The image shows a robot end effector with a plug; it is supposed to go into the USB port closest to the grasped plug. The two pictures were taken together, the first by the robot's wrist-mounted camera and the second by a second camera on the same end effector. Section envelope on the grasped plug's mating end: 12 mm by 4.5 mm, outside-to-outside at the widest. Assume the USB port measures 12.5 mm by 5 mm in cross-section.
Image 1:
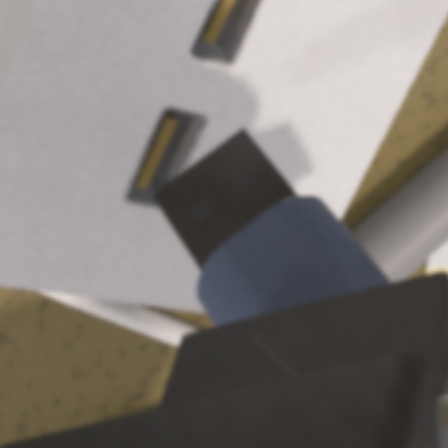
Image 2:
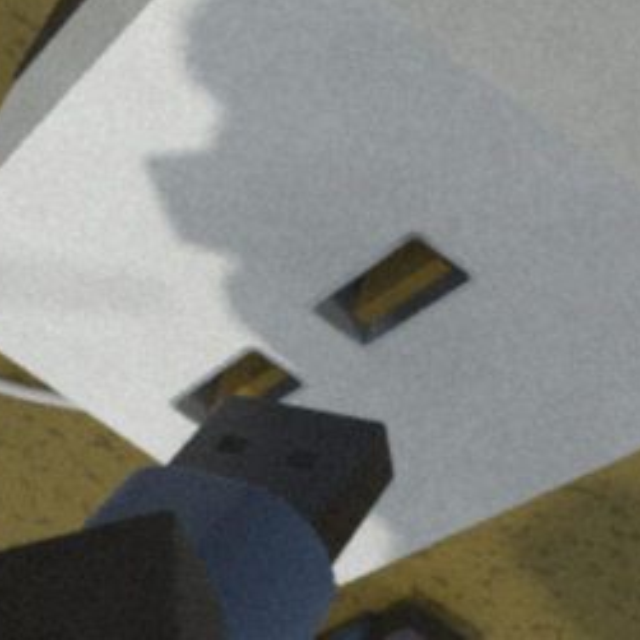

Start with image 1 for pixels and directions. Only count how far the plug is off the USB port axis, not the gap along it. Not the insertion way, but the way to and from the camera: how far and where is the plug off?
3.9 mm too close to the camera
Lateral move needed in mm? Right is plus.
-3.5 mm
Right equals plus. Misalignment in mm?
3.5 mm
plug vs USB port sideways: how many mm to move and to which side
3.5 mm, left
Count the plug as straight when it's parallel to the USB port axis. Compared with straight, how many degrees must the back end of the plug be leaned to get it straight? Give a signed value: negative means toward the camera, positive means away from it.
-16°
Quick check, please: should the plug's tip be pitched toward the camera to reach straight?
No
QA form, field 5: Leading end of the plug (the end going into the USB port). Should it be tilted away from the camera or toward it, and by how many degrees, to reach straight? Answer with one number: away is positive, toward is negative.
16°
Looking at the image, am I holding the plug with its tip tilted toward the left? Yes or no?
Yes
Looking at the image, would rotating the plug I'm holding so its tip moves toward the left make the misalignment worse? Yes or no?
Yes
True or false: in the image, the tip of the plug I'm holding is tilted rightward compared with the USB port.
False
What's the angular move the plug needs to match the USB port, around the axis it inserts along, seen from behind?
39 degrees counterclockwise
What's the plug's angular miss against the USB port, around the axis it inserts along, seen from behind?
39 degrees clockwise
